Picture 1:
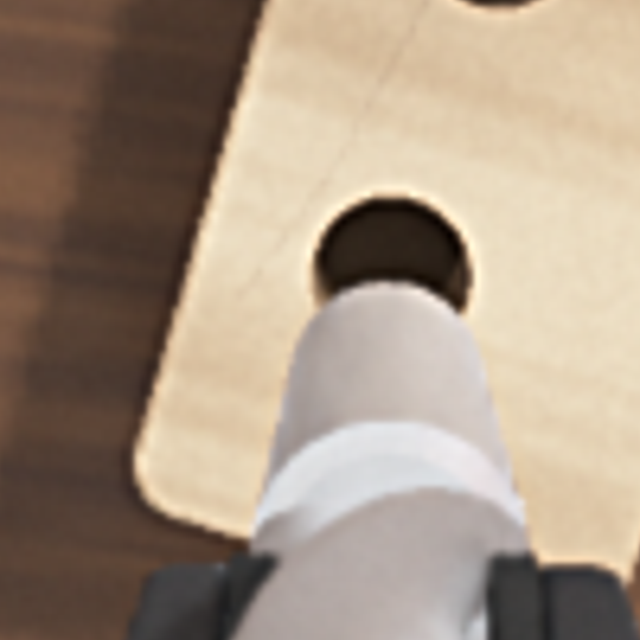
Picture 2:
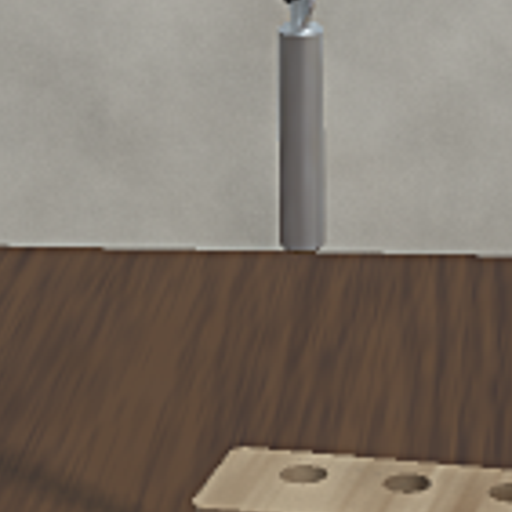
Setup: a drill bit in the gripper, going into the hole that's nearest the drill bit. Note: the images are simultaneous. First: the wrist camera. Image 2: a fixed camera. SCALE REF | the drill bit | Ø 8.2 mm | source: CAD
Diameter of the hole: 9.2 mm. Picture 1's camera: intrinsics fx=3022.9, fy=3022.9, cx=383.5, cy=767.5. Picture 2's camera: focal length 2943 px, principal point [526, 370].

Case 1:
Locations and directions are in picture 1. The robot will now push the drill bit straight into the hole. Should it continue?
Yes. It's lined up and straight, so push it straight in.
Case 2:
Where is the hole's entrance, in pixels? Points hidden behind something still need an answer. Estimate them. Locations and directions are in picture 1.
[391, 277]
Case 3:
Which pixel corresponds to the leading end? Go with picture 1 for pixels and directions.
[386, 379]
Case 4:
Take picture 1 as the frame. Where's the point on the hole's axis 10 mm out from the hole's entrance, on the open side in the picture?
[391, 296]
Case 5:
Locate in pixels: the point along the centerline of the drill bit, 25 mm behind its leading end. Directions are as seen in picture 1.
[388, 473]
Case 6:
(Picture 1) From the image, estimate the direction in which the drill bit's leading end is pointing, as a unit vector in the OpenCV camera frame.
[0.00, -0.25, 0.97]
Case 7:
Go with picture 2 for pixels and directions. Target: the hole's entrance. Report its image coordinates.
[303, 474]
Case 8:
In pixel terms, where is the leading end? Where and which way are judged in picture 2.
[302, 248]
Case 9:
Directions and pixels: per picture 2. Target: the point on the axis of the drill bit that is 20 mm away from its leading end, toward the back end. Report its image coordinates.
[301, 143]
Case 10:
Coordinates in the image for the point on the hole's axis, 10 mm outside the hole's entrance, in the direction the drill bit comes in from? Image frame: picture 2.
[302, 425]
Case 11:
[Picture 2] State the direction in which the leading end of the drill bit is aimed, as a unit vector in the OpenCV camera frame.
[-0.02, 0.94, 0.35]
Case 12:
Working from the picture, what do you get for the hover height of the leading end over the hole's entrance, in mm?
44.8
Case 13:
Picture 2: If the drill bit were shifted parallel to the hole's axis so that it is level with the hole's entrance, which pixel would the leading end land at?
[305, 473]
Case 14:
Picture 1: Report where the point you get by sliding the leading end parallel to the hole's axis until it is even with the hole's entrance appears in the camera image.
[385, 271]
